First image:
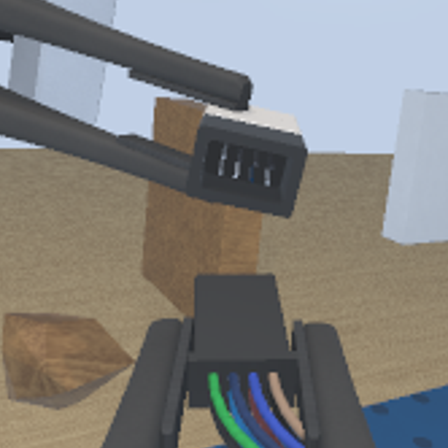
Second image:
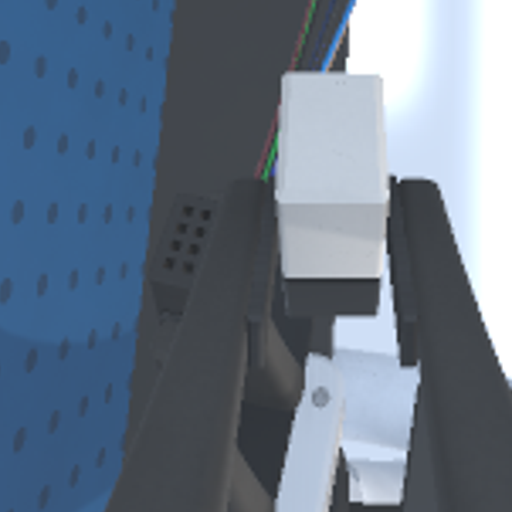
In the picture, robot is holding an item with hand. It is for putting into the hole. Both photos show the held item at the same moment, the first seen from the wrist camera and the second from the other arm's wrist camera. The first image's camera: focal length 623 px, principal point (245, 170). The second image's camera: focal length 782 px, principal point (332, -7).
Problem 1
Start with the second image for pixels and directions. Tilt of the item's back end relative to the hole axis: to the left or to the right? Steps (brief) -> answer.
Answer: Tip at (187, 238)
10 mm back along its center line: (191, 262)
If it were straight, that would be at (195, 268)
The difference has a component of 3.7 px to the left
At about 6.03 px/mm, that's 3.7 / 6.03 = 0.6 mm
Its back end leans asin(0.6 / 10) = 3° that way, so its tip points to the right
Answer: left
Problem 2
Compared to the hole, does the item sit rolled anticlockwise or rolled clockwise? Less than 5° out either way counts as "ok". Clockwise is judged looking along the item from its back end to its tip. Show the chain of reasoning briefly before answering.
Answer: Across its tip, its midline runs from (162, 232) to (213, 244)
Matched to the hole, that would run from (161, 237) to (214, 239)
So it's rolled about 11° anticlockwise
Answer: anticlockwise
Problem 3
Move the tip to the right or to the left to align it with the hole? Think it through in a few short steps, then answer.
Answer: Tip at (187, 238), hole at (332, 253)
Gap along the axis ≈ 1.0 mm
Pushed straight in, it lands at (186, 235)
Its miss has a component of 141.8 px to the left
Scale that way ≈ 6.39 px/mm
Offset = 141.8 / 6.39 = 22.2 mm
Answer: right
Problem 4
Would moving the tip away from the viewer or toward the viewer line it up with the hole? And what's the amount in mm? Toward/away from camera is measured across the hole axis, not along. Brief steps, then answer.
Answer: The second image: tip at (187, 238), hole at (332, 253)
The first image: tip at (234, 292), hole at (245, 172)
Let g be the gap along the axis, d the offset away from the second image's camera, and s the offset to the right in the second image
s ≈ -22.2 mm
In the second image it looks -2.3 mm out along the axis: 0.46 g - 0.87 d - 0.16 s = -2.3
In the first image it looks -1.4 mm across the axis (right is positive): 0.93 d + 0.37 s = -1.4
Solving: g = 1.1 mm, d = 7.3 mm
Answer: toward, 7.3 mm
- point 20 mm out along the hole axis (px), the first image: (244, 209)
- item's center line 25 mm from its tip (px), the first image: (242, 381)
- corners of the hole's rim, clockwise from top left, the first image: (208, 138), (294, 157), (282, 205), (198, 187)
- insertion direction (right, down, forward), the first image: [0.01, -0.27, 0.96]
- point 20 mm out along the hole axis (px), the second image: (332, 309)
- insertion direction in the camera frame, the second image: [0.00, -0.72, -0.69]
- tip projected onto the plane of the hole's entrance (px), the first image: (234, 289)
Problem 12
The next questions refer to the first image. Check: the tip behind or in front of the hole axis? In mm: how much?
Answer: behind, 23.3 mm
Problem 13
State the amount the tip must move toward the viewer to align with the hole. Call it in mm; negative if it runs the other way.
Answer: +23.3
